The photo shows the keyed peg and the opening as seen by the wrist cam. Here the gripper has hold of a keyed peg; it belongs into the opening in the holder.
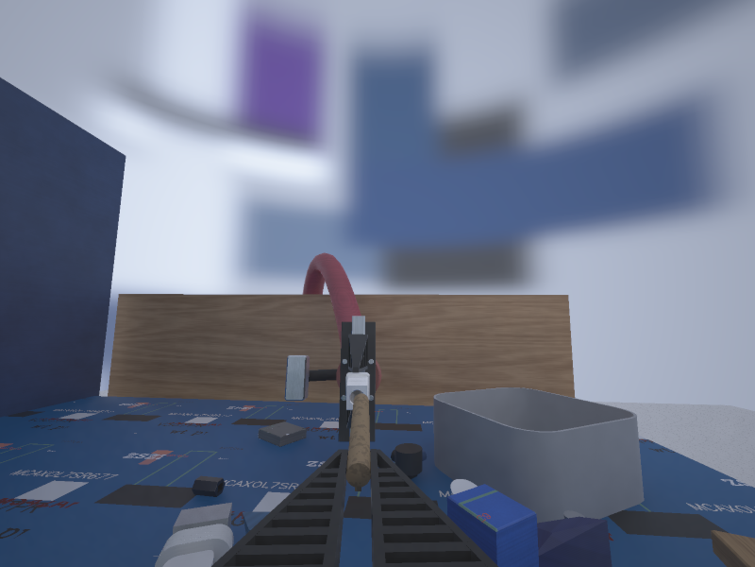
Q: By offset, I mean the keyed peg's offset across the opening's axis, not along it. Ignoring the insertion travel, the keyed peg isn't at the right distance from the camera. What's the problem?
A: It's too close to the camera.

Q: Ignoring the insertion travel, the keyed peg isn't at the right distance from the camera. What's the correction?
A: Move it farther from the camera.

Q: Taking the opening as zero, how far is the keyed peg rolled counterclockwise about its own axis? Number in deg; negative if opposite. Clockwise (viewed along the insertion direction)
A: 0.0

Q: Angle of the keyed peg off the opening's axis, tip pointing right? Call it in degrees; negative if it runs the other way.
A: 0.0

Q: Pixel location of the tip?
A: [361, 401]

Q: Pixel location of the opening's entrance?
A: [356, 397]

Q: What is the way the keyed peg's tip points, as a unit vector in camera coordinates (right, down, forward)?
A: [-0.03, -0.02, 1.00]

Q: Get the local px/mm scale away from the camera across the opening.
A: 1.5

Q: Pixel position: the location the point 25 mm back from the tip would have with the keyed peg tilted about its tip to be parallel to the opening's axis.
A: [360, 419]

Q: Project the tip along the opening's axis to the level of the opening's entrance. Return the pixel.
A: [361, 387]

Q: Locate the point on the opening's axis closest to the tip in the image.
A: [355, 413]
